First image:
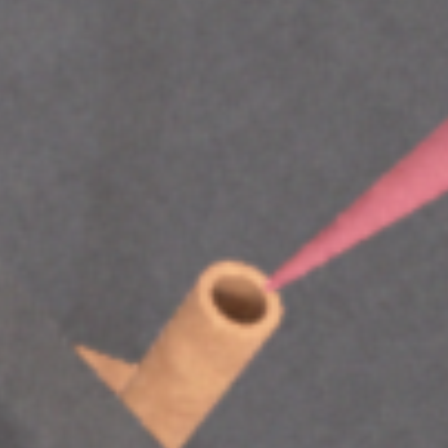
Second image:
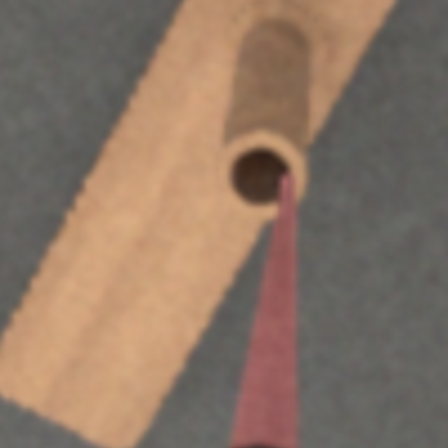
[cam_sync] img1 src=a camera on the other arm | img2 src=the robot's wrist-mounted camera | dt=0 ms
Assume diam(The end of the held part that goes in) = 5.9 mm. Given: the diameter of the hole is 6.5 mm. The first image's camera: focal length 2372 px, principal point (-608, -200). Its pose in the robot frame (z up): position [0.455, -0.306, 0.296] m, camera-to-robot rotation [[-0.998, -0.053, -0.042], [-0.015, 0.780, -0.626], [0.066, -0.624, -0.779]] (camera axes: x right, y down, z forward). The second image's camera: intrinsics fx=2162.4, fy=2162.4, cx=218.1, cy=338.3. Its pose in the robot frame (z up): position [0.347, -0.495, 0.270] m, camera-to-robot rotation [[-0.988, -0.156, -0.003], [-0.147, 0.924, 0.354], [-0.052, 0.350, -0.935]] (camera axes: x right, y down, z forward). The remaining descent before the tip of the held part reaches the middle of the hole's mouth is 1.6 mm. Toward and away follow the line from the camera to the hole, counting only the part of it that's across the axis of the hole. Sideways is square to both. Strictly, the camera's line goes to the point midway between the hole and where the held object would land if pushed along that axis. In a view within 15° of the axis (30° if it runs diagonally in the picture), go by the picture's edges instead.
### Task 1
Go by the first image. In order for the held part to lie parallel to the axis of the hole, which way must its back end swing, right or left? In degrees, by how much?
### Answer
7° left
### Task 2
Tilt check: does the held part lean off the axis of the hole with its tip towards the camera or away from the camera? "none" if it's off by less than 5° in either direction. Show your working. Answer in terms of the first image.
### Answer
If it were straight, the held part would be seen about 36° from end-on
It's seen about 29° from end-on
Its back end leans 36 - 29 = 7° towards the camera, so its tip points away from the camera
Final answer: away
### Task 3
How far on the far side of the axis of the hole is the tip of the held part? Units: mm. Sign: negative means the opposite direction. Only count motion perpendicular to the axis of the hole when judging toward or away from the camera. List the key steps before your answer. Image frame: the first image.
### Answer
The first image: tip at (267, 287), hole at (239, 299)
The second image: tip at (289, 177), hole at (260, 176)
Let g be the gap along the axis, d the offset away from the first image's camera, and s the offset to the right in the first image
s ≈ 1.6 mm
In the first image it looks 3.0 mm out along the axis: 0.57 g + 0.82 d = 3.0
In the second image it looks -0.3 mm out along the axis: 0.28 g - 0.69 d + 0.66 s = -0.3
Solving: g = 1.5 mm, d = 2.6 mm
Final answer: +2.6
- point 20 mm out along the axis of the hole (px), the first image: (303, 213)
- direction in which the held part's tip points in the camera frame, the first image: [-0.07, 0.47, 0.88]
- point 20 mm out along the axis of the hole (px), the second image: (253, 236)
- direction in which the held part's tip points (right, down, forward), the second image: [0.07, -0.52, 0.85]
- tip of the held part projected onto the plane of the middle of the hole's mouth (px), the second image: (289, 173)
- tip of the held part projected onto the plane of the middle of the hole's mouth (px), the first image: (263, 293)
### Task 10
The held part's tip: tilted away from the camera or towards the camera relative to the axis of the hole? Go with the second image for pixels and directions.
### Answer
towards
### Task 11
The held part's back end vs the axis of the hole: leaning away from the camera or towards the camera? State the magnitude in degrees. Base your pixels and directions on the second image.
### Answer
11° away
